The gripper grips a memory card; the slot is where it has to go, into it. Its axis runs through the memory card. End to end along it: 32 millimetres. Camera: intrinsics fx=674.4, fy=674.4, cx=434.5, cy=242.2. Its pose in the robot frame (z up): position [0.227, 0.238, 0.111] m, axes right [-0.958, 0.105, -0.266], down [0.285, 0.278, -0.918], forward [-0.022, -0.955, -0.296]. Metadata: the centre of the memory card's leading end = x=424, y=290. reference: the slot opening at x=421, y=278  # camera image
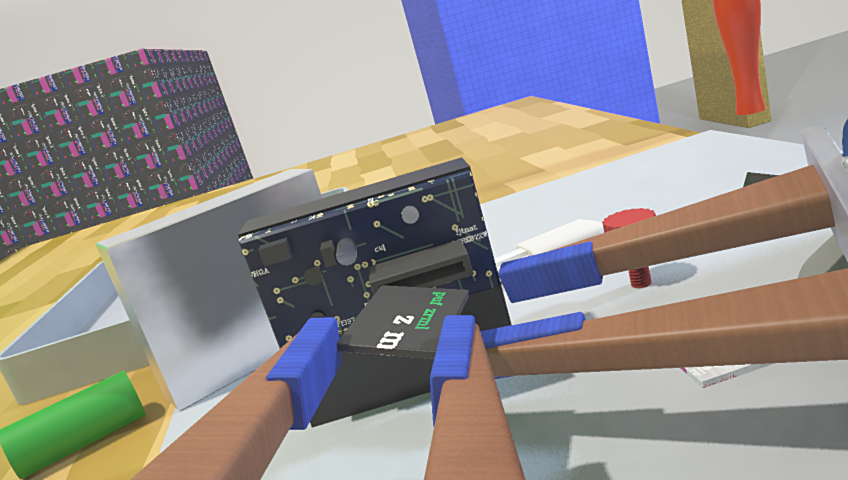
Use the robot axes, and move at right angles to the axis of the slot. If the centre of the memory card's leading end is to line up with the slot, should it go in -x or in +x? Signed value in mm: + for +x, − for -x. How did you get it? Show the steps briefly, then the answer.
Move right ≈ 0.1 mm, along [-1.00, 0.00, -0.03]
Move away from the camera ≈ 0.7 mm, along [0.03, 0.00, -1.00]
x: 0.1 × -1.0 + 0.7 × 0.03 = -0.1 mm
So: -0.1
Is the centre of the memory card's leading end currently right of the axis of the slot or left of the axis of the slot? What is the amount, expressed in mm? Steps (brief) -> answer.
Leading end at x=424, y=290, slot at x=421, y=278
Gap along the axis ≈ 11.7 mm
Pushed straight in, it lands at x=420, y=276
Its miss has a component of 0.4 px left
Scale that way ≈ 3.53 px/mm
Offset = 0.4 / 3.53 = 0.1 mm
So: 0.1 mm left
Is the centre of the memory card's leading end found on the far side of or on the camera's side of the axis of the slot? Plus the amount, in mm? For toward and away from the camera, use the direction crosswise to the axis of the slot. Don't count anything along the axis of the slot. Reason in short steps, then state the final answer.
Leading end at x=424, y=290, slot at x=421, y=278
Gap along the axis ≈ 11.7 mm
Pushed straight in, it lands at x=420, y=276
Its miss has a component of 2.4 px towards the camera
Scale that way ≈ 3.33 px/mm
Offset = 2.4 / 3.33 = 0.7 mm
So: 0.7 mm to the camera's side
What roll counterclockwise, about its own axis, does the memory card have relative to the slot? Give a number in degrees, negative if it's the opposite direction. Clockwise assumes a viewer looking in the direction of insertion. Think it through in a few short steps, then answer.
Across its leading end, its midline runs from x=382, y=288 to x=468, y=293
Matched to the slot, that would run from x=384, y=296 to x=467, y=284
So it's rolled about 12° clockwise
So: -12
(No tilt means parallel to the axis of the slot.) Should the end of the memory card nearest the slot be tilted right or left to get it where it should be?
left
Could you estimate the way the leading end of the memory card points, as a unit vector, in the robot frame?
[-0.37, -0.93, 0.00]
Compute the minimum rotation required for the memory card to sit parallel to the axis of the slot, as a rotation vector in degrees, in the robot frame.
[0, 0, 22]
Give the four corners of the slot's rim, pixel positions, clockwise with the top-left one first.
x=377, y=286, x=463, y=260, x=466, y=271, x=380, y=296
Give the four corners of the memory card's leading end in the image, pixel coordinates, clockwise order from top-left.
x=381, y=285, x=468, y=289, x=468, y=296, x=382, y=292
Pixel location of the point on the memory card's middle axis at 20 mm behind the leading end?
x=402, y=326
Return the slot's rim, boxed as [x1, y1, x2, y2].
[377, 260, 466, 296]
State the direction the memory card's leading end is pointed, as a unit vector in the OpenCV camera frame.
[0.26, -0.36, 0.90]
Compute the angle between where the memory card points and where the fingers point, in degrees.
11
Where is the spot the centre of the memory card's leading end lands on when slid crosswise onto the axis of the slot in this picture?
x=425, y=293
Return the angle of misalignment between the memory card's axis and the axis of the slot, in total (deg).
22
